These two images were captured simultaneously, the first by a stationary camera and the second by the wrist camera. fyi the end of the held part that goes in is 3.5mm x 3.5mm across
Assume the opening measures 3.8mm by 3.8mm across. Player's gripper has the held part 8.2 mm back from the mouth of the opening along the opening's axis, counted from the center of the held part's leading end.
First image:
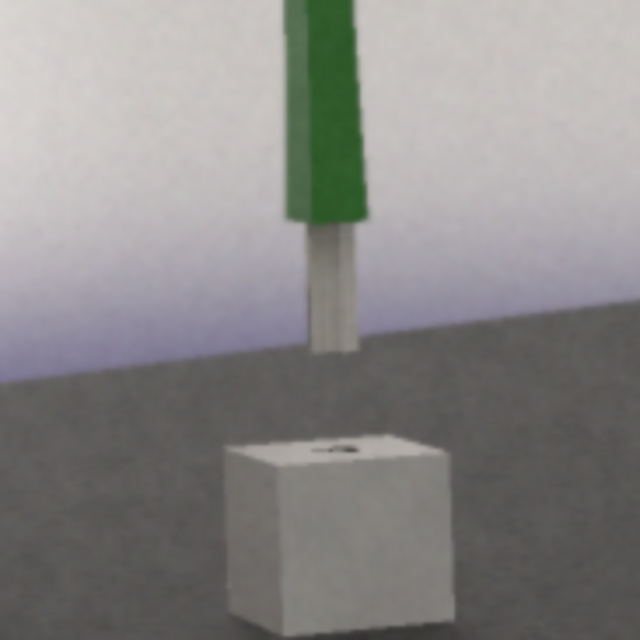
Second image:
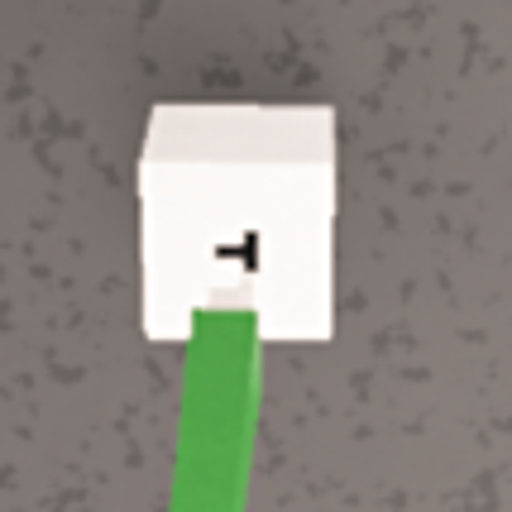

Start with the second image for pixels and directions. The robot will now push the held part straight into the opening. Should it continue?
Yes. It's lined up and straight, so guide it straight in.
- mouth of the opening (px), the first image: (334, 450)
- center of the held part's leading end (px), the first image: (331, 351)
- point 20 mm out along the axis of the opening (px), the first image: (326, 209)
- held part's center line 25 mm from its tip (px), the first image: (320, 48)
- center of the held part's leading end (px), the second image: (232, 293)
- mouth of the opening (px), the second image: (237, 252)
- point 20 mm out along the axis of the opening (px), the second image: (225, 358)
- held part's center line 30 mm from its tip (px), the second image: (211, 478)
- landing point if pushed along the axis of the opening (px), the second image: (237, 252)
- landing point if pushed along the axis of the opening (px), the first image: (334, 450)
